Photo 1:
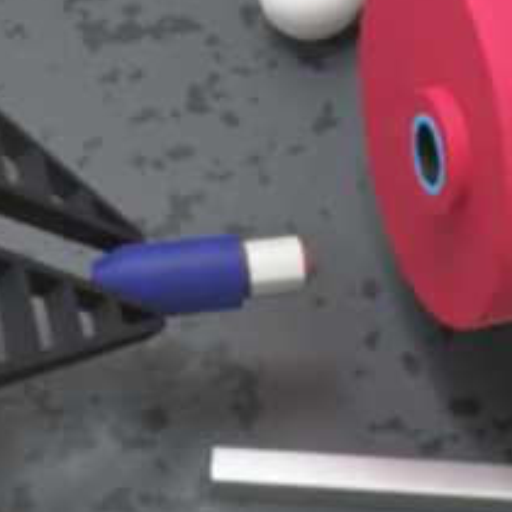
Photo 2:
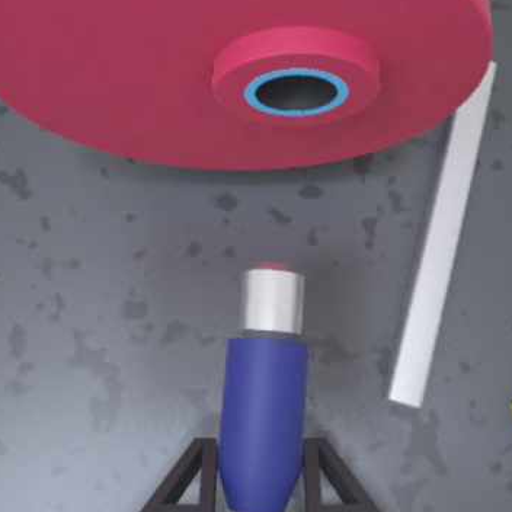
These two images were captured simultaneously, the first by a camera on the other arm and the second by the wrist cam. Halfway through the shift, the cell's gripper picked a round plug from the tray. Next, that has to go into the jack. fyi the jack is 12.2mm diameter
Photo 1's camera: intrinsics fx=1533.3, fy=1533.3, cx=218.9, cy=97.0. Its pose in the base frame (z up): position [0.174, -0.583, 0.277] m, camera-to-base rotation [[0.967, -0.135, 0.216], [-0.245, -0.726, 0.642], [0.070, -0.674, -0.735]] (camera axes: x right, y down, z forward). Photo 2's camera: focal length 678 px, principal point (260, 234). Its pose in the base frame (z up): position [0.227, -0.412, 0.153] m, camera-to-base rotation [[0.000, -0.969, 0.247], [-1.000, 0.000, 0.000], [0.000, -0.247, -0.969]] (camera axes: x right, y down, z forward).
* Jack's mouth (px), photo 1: (427, 154)
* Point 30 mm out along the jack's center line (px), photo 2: (299, 297)
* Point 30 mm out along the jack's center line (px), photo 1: (272, 177)
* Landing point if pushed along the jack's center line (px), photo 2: (273, 169)
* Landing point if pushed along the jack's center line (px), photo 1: (395, 248)
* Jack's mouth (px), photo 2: (296, 94)
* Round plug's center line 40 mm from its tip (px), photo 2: (257, 493)
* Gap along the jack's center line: 19.0 mm
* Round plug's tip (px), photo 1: (306, 263)

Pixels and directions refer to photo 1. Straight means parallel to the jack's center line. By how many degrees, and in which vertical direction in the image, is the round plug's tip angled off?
3° down

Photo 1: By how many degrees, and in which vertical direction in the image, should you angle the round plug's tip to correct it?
3° up

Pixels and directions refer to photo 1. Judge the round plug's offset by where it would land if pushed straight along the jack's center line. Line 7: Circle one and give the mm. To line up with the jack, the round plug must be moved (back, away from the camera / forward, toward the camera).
Forward, toward the camera, 28.1 mm

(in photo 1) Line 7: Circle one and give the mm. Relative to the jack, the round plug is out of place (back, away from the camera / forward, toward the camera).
Back, away from the camera, 28.1 mm

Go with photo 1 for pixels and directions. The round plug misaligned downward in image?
Yes
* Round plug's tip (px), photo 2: (274, 266)

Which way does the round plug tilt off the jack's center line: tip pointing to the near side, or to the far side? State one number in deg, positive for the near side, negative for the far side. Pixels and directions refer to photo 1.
4

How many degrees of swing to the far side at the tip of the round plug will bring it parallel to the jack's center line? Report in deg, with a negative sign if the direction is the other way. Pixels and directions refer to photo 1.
4

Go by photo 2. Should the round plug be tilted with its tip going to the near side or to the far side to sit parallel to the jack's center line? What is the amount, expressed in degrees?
Far side, 1°

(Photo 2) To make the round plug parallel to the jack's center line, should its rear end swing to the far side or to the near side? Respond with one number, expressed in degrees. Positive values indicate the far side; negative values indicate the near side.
-1
